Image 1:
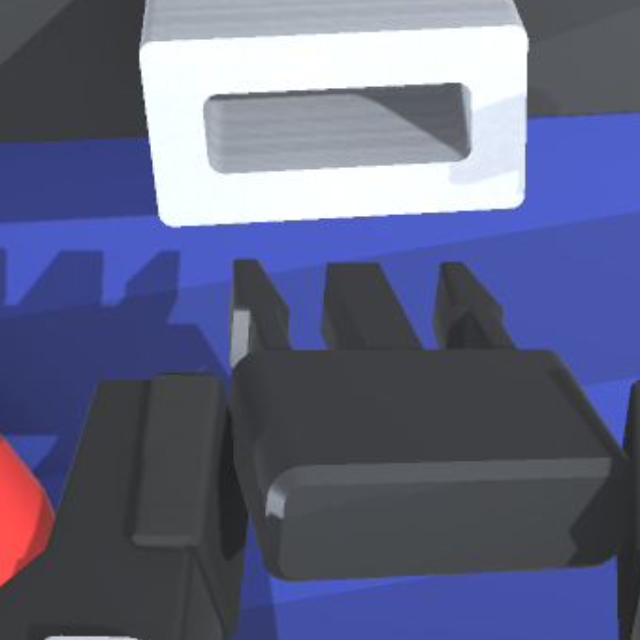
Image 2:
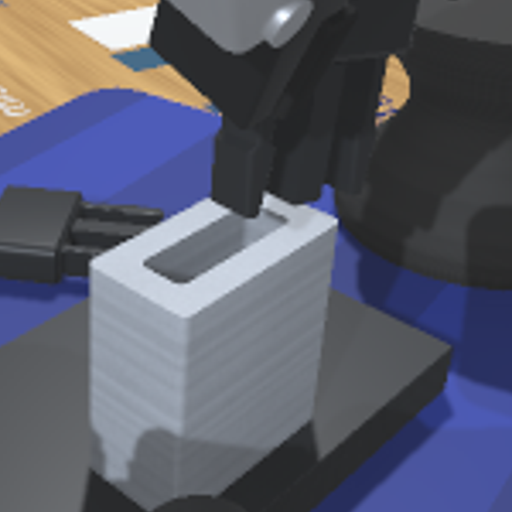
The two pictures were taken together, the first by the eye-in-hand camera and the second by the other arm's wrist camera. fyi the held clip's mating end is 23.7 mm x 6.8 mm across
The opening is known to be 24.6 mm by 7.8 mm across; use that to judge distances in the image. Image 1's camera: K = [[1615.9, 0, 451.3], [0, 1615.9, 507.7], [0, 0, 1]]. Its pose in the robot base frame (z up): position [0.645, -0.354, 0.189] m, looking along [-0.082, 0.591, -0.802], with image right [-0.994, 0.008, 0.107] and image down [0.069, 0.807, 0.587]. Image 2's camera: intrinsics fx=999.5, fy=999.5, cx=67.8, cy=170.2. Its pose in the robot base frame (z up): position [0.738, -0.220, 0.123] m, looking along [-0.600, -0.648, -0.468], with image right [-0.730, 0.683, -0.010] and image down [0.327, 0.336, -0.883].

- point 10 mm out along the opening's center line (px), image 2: (222, 179)
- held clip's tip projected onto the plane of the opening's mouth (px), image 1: (341, 235)
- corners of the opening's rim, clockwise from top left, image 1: (201, 94), (471, 81), (471, 161), (209, 174)
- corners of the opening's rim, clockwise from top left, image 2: (138, 263), (250, 201), (292, 220), (181, 286)

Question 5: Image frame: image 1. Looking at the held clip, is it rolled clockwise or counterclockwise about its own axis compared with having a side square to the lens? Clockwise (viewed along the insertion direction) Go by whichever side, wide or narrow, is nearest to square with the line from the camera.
clockwise
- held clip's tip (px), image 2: (287, 196)
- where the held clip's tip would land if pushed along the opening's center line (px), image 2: (279, 273)
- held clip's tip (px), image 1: (348, 294)
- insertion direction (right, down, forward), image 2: [0.01, 0.88, 0.47]

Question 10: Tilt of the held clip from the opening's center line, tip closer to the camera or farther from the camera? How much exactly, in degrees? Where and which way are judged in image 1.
1 deg farther

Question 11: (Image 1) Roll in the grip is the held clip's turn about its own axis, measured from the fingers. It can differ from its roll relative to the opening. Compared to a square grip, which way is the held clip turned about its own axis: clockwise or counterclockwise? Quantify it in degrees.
8 deg clockwise
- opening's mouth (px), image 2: (218, 241)
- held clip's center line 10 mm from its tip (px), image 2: (300, 122)

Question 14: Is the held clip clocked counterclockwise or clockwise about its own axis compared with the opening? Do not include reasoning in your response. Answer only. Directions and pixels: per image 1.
clockwise

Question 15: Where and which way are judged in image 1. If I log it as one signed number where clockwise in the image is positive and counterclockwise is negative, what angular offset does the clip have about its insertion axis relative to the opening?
9°
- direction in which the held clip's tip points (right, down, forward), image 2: [-0.08, 0.93, 0.35]

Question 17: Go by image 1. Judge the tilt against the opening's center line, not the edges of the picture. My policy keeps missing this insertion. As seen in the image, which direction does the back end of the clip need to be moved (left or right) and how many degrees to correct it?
Left, 9 degrees

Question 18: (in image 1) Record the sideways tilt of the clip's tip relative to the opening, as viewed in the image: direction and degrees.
Left, 9°
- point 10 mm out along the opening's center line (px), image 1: (345, 174)

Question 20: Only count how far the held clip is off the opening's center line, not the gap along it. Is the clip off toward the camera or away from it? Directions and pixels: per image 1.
away

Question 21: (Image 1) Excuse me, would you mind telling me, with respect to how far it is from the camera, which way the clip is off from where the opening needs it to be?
Too far from the camera
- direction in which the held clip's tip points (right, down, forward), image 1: [-0.26, -0.55, 0.80]
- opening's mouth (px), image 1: (339, 128)
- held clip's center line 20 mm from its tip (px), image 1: (399, 404)
